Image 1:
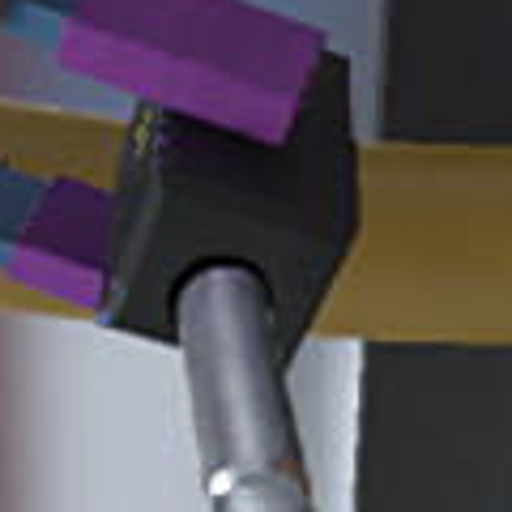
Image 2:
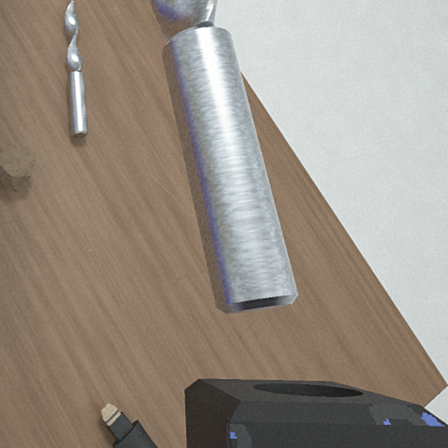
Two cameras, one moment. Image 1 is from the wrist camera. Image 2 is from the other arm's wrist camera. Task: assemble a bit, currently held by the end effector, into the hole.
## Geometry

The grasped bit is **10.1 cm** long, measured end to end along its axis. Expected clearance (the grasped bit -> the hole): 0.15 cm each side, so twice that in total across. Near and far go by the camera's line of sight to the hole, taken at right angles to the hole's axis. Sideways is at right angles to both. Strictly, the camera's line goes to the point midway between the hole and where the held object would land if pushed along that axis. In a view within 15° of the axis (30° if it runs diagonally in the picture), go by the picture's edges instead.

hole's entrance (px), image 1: (219, 300)
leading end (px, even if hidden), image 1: (221, 305)
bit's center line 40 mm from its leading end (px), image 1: (254, 478)
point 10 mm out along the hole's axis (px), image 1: (217, 343)
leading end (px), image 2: (258, 309)
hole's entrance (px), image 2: (305, 389)
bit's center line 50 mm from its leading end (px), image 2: (189, 18)
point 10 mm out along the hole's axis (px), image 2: (300, 319)
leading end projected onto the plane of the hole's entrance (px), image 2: (263, 390)
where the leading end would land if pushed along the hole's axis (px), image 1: (223, 255)
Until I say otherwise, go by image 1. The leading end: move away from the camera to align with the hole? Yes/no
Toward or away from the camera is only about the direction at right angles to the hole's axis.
yes
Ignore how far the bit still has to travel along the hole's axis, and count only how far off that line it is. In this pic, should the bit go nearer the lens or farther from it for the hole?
Farther
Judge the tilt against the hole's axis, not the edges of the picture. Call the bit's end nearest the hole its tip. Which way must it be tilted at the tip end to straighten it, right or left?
right
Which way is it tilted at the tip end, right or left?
left
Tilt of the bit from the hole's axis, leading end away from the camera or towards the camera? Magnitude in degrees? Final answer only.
away, 7 degrees
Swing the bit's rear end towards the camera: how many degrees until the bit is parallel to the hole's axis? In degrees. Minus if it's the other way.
-7
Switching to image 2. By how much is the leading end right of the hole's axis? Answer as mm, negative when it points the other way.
-5.7
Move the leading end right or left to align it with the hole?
right
